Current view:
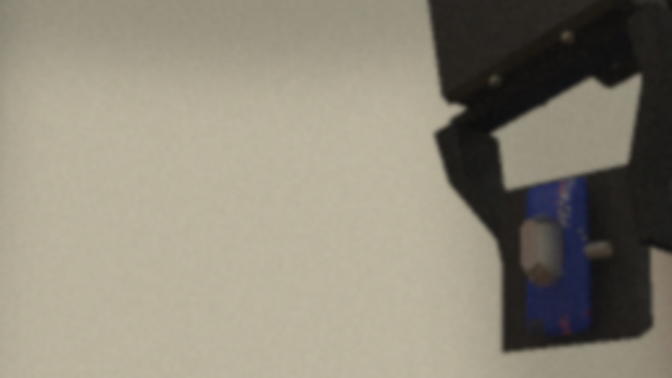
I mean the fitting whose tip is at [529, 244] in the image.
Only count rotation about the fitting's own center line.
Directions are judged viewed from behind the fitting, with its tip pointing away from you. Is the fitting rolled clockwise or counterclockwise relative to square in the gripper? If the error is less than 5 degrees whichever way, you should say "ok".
counterclockwise
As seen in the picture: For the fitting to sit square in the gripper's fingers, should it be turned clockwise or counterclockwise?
counterclockwise
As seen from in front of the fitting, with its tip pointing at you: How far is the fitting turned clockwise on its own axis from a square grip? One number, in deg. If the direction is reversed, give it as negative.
11
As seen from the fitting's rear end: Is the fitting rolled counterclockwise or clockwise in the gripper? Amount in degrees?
counterclockwise, 11 degrees
